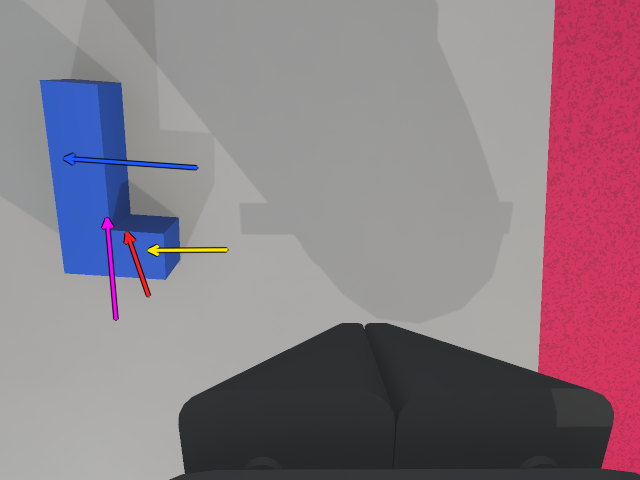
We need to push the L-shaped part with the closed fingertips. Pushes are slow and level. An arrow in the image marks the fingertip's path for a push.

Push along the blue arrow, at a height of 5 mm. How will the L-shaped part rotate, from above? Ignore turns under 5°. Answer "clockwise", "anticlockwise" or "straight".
anticlockwise
